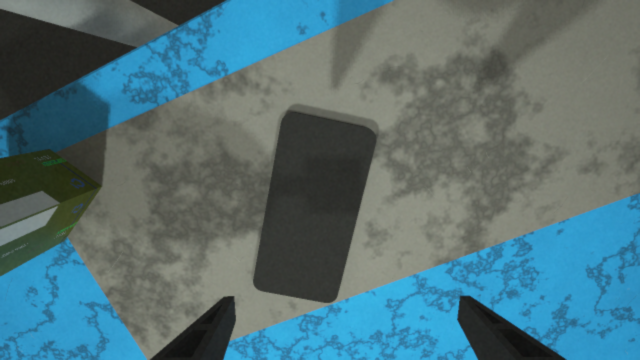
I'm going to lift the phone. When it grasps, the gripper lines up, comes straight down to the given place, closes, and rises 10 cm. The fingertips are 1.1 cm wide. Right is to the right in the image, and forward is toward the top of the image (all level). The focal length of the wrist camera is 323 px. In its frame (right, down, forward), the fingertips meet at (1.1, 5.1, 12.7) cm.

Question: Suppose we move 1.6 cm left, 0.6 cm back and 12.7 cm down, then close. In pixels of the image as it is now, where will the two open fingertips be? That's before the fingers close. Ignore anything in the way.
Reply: (256, 212) and (369, 212)

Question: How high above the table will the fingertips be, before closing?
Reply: 0.6 cm

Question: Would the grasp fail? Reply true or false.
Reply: false
